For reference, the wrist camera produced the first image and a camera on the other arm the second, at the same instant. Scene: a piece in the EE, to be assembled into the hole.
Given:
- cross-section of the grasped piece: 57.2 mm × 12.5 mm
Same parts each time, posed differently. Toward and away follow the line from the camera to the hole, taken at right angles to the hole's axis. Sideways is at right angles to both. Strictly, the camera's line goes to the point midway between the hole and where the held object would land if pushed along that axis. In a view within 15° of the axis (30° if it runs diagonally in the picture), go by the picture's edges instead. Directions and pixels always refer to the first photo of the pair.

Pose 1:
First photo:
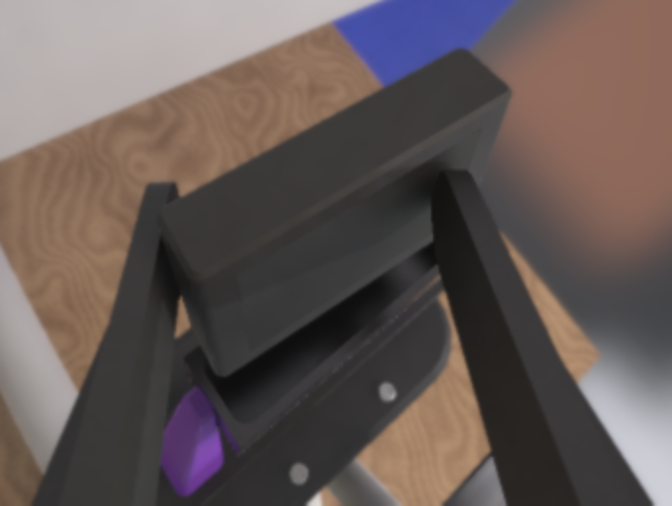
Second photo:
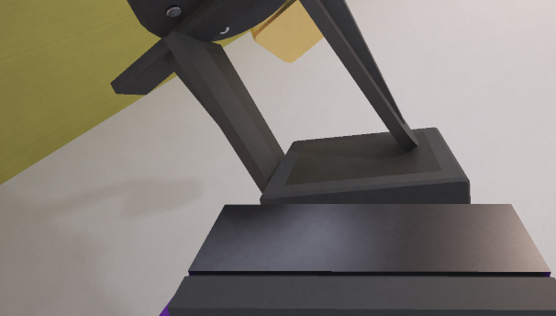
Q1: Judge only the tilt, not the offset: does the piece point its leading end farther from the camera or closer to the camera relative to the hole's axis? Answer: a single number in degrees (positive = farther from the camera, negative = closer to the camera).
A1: -4
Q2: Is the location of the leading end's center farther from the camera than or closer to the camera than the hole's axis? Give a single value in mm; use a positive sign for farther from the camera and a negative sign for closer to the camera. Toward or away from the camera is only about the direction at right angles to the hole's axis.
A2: 0.8
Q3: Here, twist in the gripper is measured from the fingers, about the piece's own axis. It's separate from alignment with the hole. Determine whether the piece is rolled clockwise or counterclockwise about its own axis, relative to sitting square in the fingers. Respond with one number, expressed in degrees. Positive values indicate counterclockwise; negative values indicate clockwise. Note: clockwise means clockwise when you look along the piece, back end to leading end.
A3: 30
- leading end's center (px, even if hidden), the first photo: [336, 265]
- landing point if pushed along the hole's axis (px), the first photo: [327, 283]

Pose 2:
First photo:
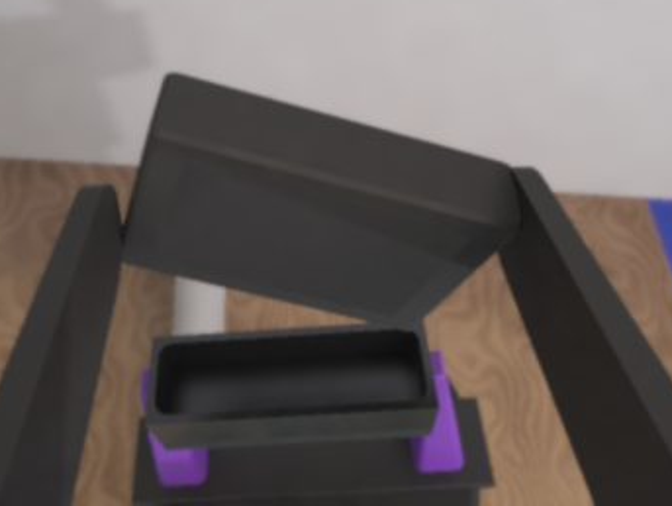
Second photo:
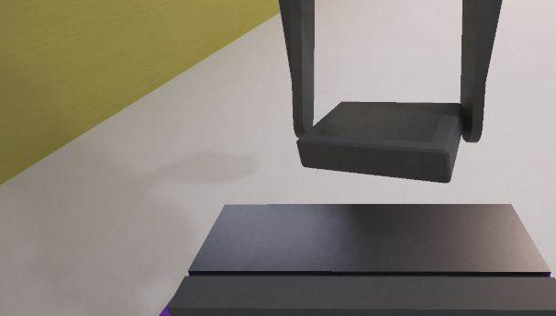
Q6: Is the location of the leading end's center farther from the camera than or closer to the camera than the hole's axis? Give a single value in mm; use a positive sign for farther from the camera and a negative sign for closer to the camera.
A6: 6.3
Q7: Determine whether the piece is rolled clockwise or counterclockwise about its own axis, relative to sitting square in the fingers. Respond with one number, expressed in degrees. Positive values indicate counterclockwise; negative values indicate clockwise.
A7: -8
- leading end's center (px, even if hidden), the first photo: [270, 268]
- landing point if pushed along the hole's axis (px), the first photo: [286, 340]

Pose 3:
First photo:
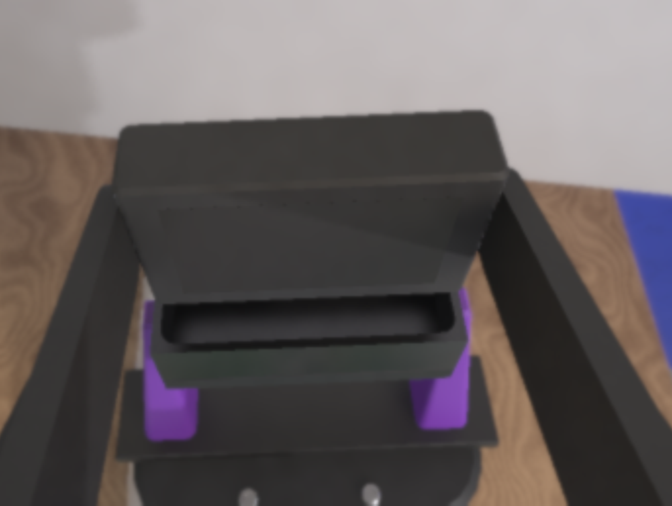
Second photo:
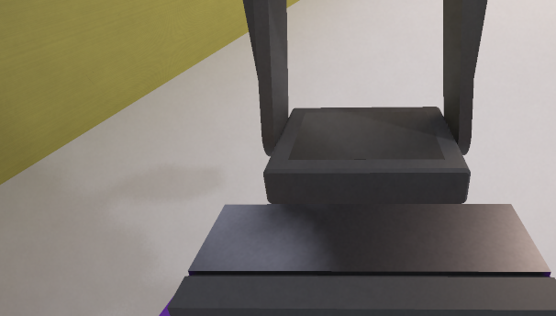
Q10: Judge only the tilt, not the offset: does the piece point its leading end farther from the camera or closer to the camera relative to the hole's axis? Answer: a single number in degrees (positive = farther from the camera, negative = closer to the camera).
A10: 0
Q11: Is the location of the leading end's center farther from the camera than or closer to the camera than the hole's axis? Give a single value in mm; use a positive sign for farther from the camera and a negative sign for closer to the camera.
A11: 0.0
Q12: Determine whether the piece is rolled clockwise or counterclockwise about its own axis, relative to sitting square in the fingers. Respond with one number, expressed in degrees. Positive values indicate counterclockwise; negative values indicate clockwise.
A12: 0
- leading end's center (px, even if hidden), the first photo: [306, 267]
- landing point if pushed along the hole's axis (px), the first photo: [306, 300]

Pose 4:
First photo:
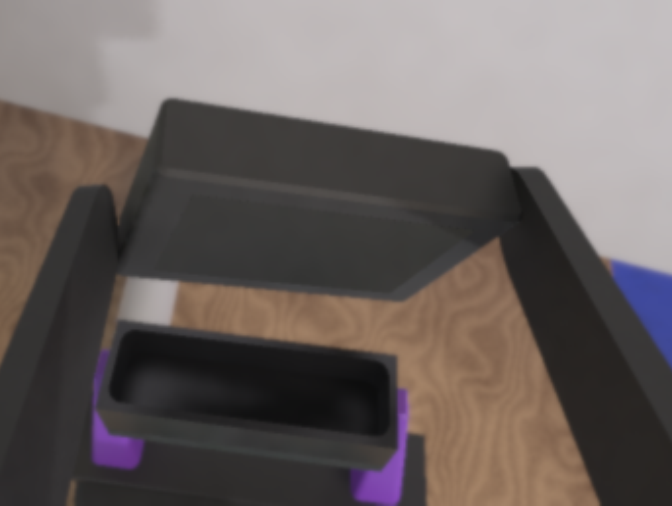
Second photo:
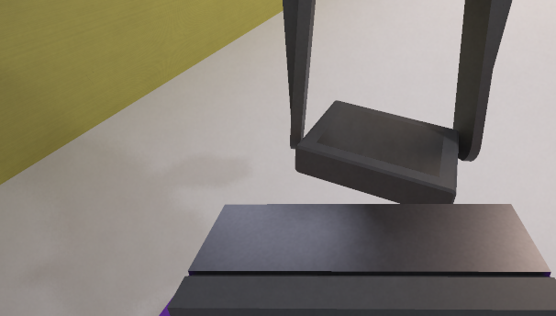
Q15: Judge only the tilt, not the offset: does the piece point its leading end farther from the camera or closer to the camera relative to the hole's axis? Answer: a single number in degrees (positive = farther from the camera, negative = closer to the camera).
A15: 2
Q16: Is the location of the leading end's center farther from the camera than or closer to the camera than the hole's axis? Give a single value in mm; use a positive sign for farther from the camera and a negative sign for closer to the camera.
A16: 12.2
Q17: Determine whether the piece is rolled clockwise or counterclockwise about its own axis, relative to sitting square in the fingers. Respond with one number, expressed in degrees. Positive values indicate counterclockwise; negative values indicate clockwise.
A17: -1
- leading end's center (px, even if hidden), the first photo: [267, 258]
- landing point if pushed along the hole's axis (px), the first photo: [262, 323]

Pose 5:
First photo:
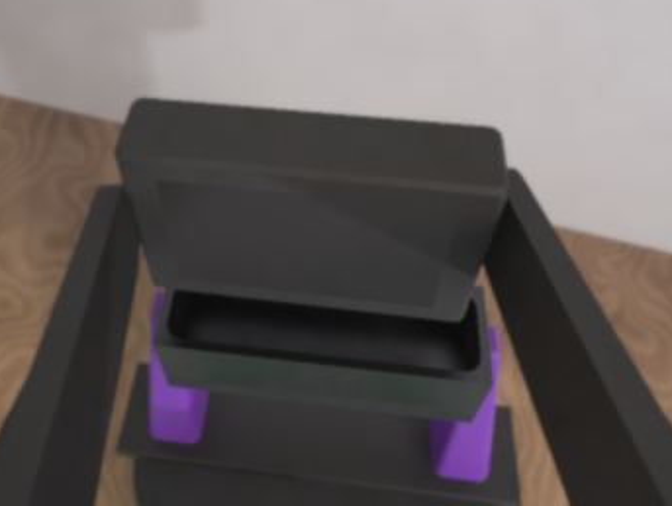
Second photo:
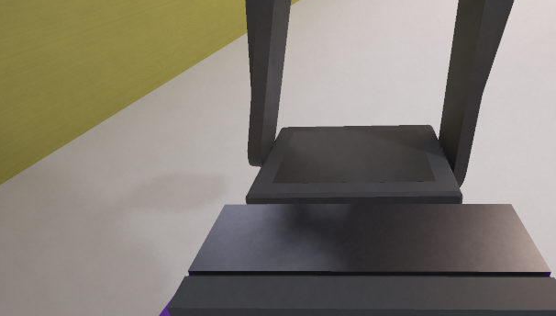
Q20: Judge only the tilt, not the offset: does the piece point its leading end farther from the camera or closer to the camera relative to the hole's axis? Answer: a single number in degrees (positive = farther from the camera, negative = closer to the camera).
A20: -2
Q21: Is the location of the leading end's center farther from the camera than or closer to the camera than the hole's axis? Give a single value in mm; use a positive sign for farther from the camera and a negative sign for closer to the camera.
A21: 3.3
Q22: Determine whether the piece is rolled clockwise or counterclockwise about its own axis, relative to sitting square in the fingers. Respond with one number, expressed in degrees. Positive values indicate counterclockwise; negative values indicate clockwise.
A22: -9
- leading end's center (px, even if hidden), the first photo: [306, 274]
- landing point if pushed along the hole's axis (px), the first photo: [305, 297]

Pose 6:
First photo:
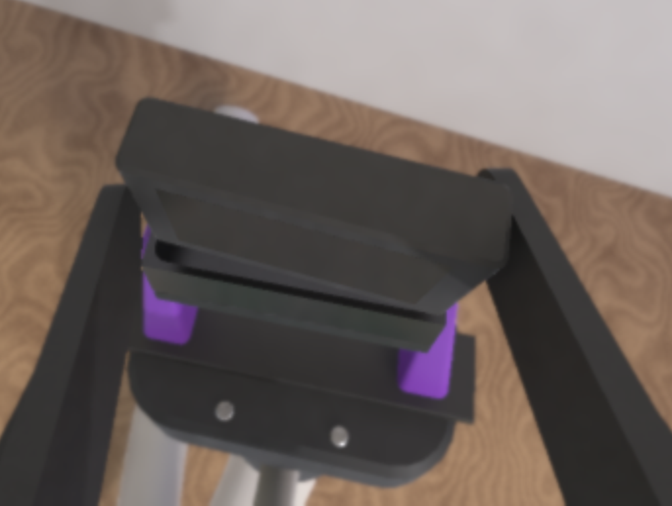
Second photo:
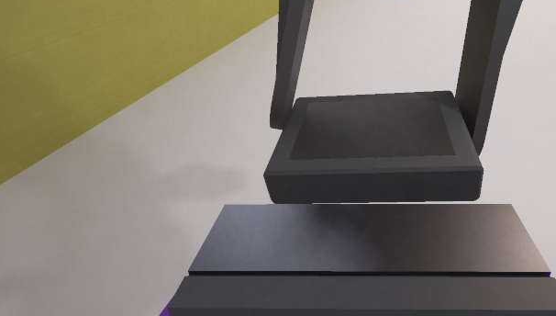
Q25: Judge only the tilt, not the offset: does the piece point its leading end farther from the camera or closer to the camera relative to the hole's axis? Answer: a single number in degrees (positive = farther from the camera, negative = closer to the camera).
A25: 7
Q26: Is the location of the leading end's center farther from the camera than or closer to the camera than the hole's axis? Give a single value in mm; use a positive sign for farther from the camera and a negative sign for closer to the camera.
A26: -3.4
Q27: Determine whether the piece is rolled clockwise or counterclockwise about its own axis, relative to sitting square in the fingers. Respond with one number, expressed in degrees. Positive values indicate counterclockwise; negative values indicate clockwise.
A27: -17
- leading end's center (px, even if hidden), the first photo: [300, 245]
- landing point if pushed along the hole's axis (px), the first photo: [300, 266]
